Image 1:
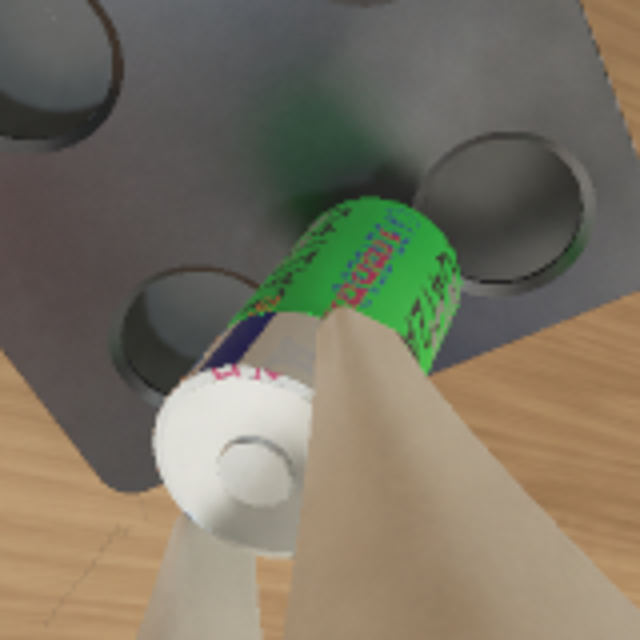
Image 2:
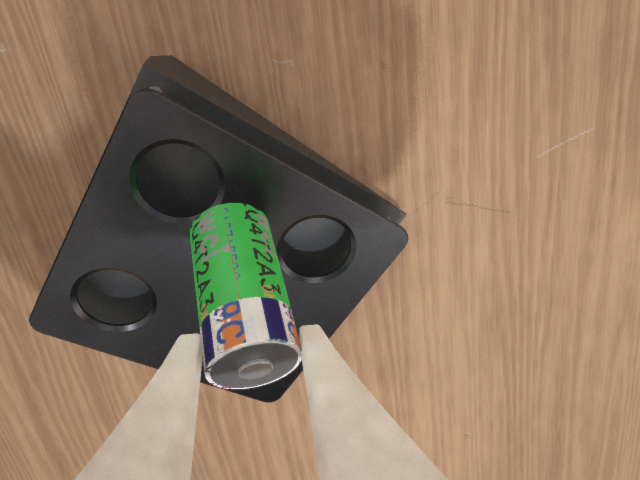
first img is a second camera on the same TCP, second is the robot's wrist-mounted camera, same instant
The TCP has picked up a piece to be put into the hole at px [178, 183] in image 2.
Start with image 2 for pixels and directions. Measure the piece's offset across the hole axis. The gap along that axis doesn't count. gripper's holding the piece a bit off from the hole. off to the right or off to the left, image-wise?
to the right
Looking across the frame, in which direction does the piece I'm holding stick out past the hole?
To the right.
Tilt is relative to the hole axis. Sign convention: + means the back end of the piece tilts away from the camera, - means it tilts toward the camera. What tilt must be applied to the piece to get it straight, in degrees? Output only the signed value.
-14.9
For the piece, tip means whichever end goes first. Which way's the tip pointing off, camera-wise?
Toward the camera.
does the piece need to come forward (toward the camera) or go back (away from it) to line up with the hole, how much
forward, 9.9 mm
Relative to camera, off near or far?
Far
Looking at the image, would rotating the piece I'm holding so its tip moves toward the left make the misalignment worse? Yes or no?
Yes
